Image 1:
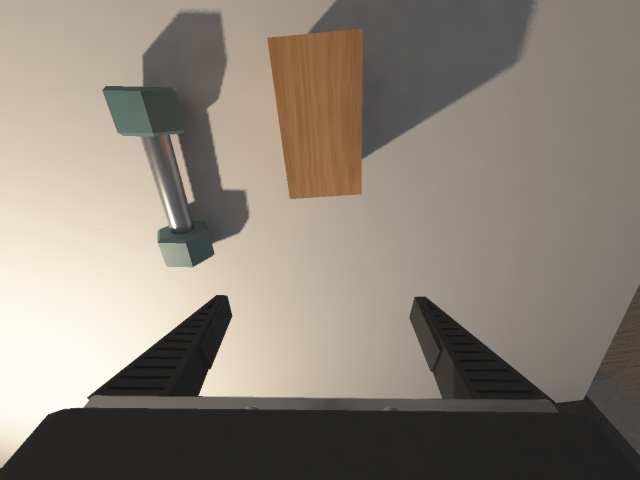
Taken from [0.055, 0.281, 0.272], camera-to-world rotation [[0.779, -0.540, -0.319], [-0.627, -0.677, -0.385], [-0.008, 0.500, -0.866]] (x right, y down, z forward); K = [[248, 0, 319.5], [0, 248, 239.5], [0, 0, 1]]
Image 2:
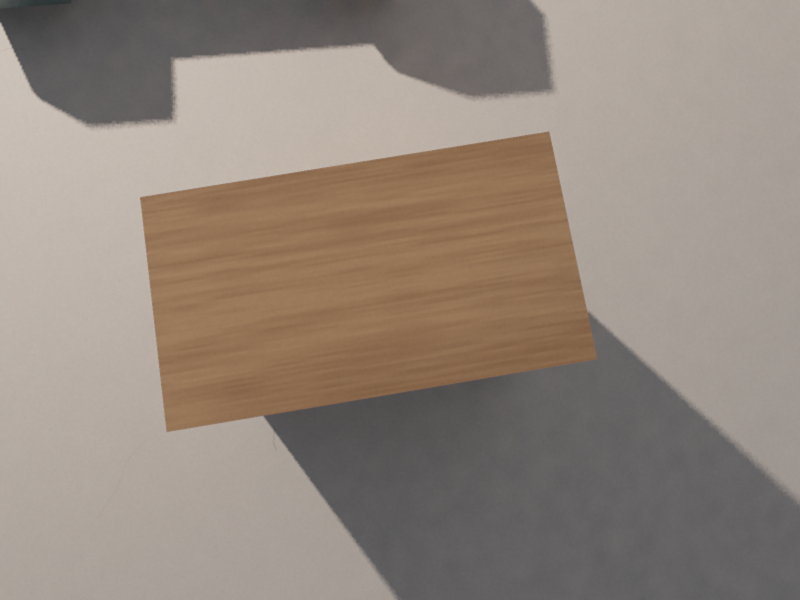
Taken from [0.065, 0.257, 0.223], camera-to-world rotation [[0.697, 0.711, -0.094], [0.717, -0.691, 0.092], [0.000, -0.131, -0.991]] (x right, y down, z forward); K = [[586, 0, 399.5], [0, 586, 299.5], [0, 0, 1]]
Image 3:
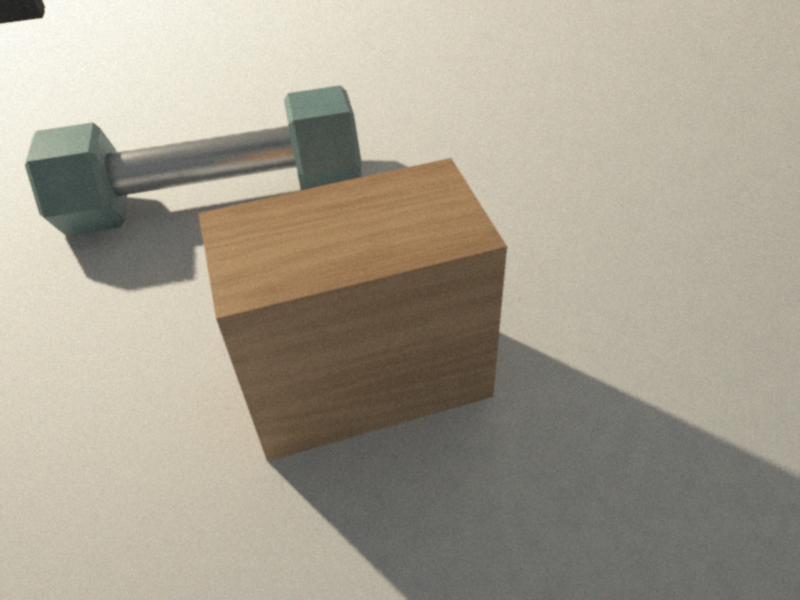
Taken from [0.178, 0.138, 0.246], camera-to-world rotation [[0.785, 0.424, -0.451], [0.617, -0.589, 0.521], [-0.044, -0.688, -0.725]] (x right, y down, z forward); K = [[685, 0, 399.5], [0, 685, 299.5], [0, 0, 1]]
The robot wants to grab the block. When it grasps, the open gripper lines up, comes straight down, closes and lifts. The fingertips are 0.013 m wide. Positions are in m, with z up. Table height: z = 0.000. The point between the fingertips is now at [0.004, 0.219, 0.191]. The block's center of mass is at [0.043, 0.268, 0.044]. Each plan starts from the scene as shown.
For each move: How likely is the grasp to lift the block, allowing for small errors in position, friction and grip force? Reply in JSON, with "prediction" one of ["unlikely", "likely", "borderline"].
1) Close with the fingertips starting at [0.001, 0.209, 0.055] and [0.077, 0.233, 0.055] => {"prediction": "unlikely"}
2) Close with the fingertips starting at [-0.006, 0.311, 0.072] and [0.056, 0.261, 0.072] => {"prediction": "unlikely"}
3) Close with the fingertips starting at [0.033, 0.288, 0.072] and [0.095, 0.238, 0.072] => {"prediction": "unlikely"}
